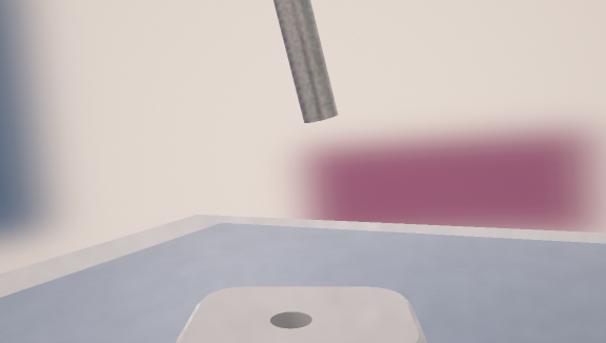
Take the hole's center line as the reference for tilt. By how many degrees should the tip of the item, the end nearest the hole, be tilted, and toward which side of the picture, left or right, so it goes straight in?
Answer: 13.9° to the left

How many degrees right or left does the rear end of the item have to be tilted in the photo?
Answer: 13.9° right.

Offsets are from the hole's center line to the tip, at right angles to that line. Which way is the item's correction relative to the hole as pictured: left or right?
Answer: Left

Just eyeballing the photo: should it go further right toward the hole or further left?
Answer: It should go further left.

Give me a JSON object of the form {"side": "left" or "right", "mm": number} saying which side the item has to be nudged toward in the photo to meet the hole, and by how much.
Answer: {"side": "left", "mm": 5.7}

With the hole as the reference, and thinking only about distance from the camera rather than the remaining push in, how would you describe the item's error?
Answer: Further from the camera than the target

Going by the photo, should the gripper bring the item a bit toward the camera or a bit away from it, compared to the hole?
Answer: A bit toward the camera, 8.5 mm.

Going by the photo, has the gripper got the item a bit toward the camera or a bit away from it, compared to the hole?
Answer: A bit away from the camera, 8.5 mm.

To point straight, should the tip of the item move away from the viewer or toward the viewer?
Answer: toward

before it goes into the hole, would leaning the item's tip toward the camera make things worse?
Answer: no

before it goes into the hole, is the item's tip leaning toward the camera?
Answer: no
